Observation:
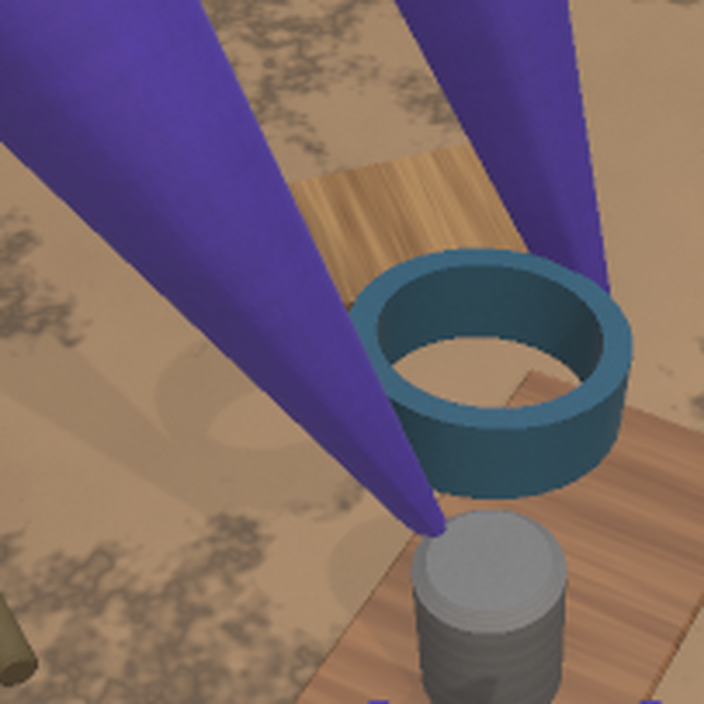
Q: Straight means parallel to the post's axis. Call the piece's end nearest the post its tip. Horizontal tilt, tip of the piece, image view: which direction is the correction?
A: Right
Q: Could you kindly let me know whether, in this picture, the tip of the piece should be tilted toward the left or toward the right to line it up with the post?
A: The tip should be tilted toward the right.
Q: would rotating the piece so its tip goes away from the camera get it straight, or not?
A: yes
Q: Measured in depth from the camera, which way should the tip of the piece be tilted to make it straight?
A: Away from the camera
